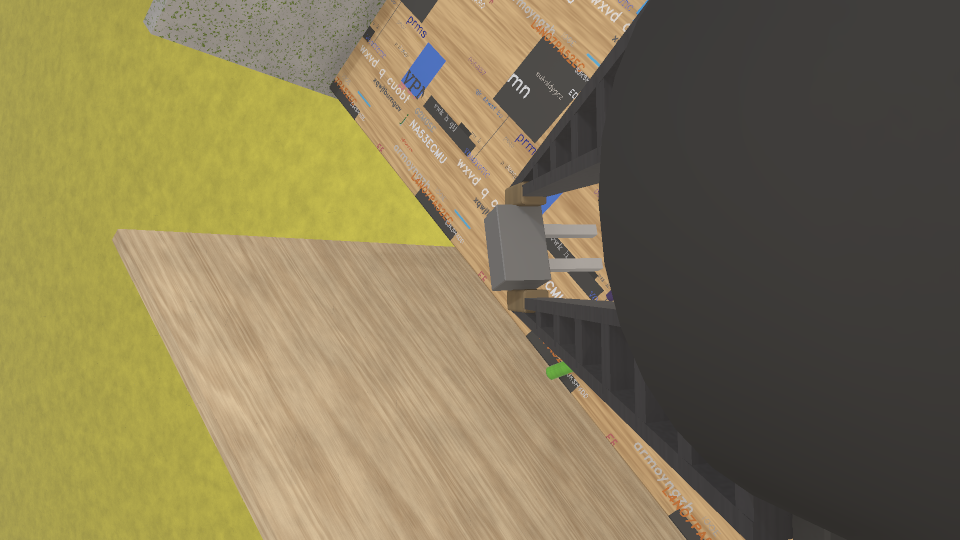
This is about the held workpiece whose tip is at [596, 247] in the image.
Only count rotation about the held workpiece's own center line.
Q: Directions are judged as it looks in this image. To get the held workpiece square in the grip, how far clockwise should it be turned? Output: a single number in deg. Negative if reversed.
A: 15
